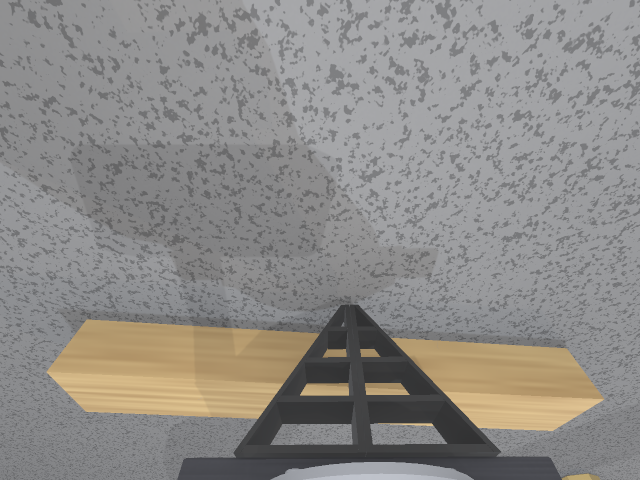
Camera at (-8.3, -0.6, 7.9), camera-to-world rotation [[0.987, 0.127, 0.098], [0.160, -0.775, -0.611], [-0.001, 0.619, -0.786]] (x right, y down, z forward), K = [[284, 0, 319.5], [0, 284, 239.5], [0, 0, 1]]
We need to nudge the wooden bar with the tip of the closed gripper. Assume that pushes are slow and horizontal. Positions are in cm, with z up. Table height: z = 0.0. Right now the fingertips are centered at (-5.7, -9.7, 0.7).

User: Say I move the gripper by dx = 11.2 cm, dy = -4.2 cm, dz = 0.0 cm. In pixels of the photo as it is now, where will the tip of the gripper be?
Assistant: (536, 382)

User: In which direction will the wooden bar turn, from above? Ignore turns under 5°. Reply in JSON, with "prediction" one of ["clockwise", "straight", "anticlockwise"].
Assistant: {"prediction": "clockwise"}
